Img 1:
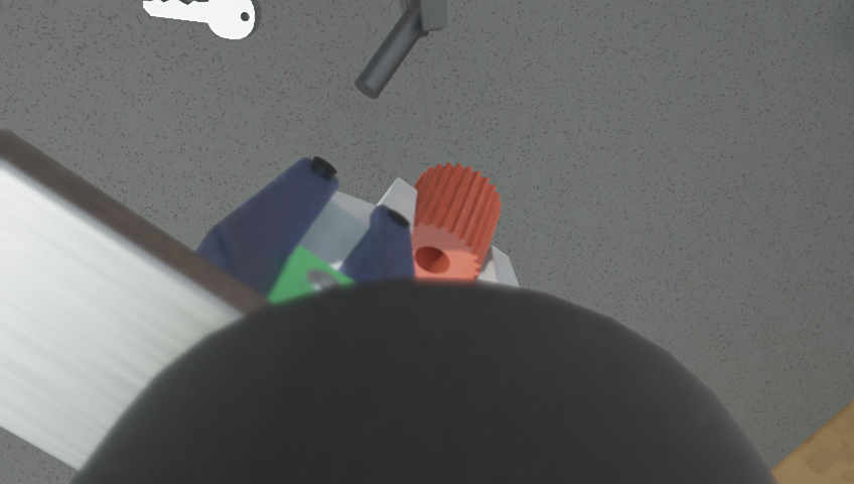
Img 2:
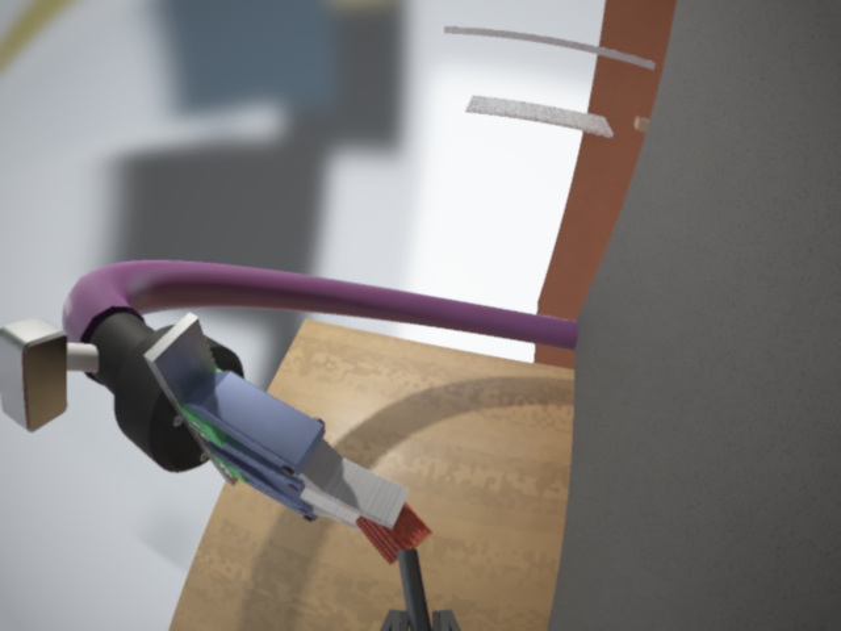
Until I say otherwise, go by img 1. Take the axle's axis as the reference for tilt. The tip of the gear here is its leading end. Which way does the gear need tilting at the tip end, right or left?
Right

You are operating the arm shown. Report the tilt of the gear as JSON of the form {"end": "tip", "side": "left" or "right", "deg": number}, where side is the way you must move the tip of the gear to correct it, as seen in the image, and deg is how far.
{"end": "tip", "side": "right", "deg": 4}

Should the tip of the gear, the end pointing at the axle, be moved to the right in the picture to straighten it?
Yes

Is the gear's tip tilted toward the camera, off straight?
No.

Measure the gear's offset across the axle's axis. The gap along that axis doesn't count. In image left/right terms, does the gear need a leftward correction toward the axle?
Yes

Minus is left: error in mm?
31 mm

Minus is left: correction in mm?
-31 mm

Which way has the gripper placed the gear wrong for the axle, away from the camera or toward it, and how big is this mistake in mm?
Away from the camera, 10 mm.

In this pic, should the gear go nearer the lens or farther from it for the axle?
Nearer

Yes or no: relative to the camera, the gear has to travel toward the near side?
Yes
